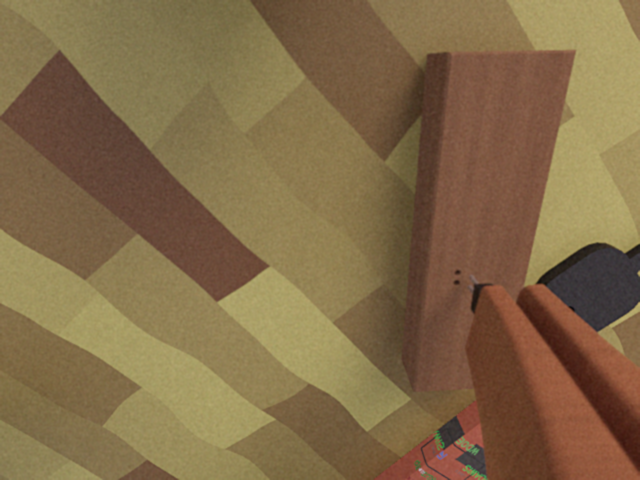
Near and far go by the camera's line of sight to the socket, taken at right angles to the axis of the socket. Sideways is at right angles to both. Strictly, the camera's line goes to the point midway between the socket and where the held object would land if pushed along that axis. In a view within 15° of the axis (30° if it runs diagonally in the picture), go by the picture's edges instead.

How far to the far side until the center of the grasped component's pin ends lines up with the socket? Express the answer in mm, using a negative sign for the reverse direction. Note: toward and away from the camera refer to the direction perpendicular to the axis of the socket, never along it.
-2
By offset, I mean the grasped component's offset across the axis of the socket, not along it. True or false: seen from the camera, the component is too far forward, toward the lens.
False
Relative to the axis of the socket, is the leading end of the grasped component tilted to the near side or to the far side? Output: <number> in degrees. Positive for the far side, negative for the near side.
+2
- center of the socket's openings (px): [457, 278]
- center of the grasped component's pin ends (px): [470, 282]
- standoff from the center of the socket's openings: 2 mm
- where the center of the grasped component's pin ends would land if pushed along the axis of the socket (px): [467, 278]
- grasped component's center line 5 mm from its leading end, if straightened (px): [479, 294]
